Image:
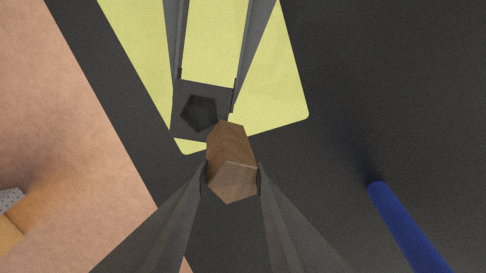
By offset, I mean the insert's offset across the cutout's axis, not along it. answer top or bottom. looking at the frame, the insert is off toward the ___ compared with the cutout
bottom

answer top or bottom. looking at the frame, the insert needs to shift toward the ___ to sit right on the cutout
top

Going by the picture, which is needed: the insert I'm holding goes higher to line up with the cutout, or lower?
higher

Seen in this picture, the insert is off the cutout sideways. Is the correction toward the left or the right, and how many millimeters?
Toward the left, 21 mm

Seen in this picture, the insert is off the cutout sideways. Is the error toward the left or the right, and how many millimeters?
Toward the right, 21 mm

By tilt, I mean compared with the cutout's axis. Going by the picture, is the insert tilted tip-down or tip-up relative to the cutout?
tip-up

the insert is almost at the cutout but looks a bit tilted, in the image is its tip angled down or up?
its tip is angled up.

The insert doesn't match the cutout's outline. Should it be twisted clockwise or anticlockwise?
anticlockwise

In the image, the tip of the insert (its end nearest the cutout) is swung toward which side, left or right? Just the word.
left

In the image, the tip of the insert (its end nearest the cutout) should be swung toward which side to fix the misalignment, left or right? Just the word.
right
